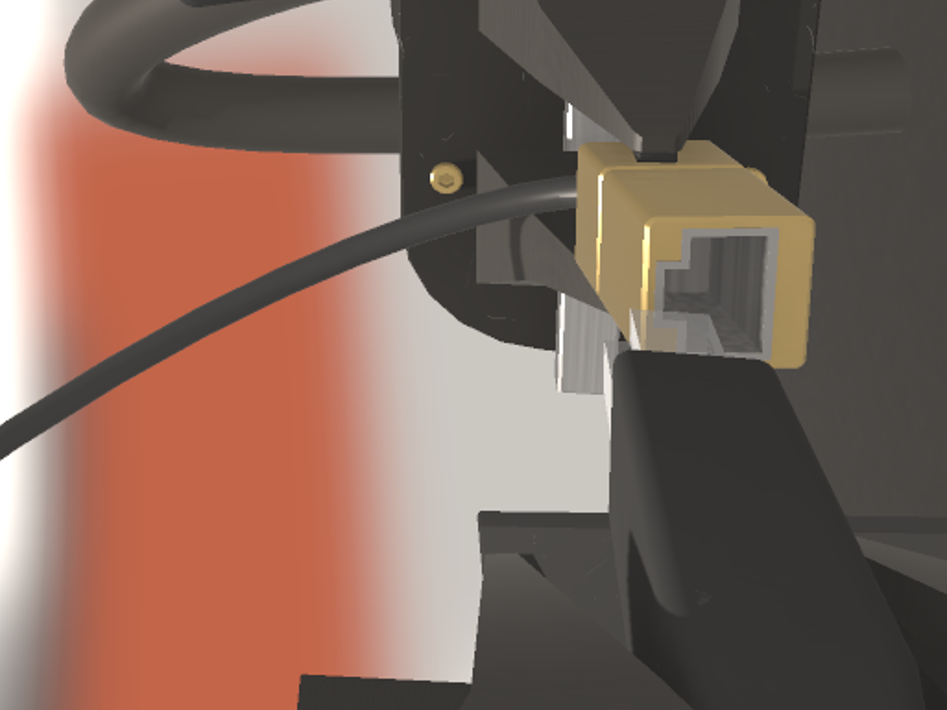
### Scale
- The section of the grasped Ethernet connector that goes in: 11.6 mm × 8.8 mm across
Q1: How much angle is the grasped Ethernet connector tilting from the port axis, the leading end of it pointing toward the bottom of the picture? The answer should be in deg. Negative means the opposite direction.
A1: 0
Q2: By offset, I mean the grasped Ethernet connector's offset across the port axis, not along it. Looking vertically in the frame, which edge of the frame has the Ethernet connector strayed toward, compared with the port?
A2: The bottom edge
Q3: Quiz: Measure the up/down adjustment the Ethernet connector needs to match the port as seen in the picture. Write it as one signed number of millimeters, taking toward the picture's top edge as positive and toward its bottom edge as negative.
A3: +6 mm
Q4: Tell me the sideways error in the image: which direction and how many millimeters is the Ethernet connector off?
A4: Left, 6 mm
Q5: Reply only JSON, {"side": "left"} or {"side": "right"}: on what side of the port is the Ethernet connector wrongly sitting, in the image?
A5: {"side": "left"}
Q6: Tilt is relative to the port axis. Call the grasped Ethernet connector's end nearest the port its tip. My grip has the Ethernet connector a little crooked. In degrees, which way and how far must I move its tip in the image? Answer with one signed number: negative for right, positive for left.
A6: 10°
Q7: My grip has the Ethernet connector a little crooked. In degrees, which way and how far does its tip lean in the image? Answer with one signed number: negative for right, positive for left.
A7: -10°
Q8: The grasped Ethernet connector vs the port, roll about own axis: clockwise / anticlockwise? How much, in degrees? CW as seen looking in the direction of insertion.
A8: 0°
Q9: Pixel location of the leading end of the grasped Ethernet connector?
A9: (667, 368)
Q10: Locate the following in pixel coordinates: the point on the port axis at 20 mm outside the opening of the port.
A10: (817, 393)
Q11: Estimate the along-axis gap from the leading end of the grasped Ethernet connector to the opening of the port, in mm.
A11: 4 mm
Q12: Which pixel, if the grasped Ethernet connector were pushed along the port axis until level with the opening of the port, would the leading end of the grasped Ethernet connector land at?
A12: (655, 351)
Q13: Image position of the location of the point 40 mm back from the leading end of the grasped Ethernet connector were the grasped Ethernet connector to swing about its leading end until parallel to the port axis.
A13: (869, 661)
